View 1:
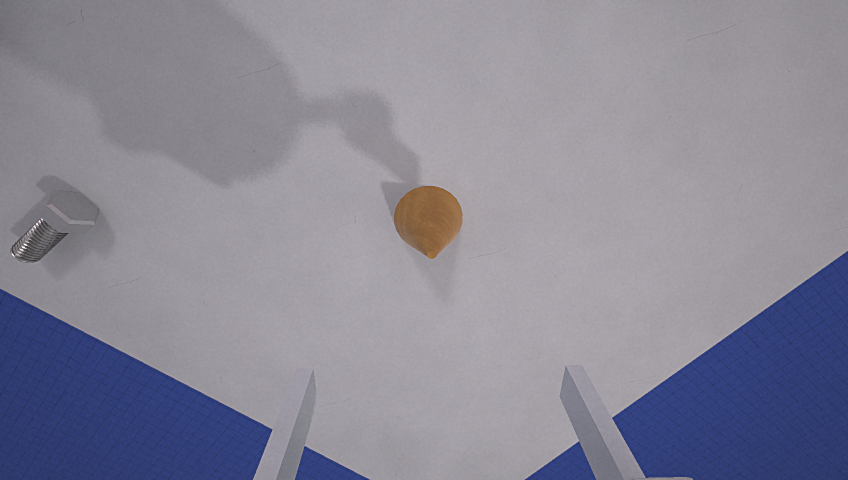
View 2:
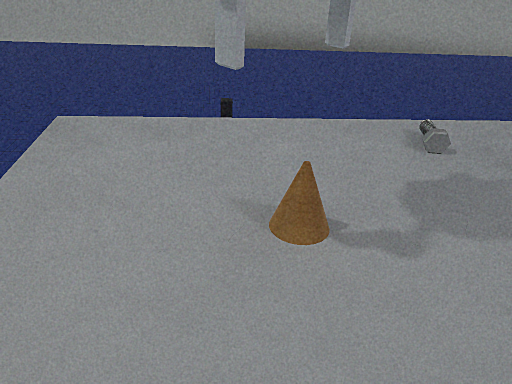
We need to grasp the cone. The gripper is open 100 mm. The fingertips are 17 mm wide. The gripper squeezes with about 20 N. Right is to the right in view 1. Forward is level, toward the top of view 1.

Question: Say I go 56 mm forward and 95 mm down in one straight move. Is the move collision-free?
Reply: Yes
